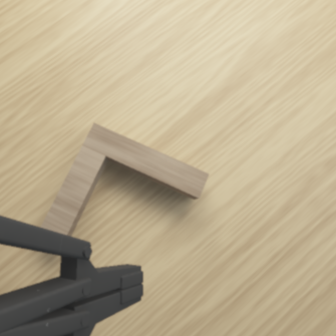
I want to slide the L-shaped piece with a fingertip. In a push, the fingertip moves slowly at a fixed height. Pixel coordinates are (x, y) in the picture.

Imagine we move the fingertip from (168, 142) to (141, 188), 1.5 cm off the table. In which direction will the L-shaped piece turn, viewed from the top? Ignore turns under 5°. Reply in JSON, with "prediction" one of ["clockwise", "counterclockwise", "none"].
{"prediction": "clockwise"}
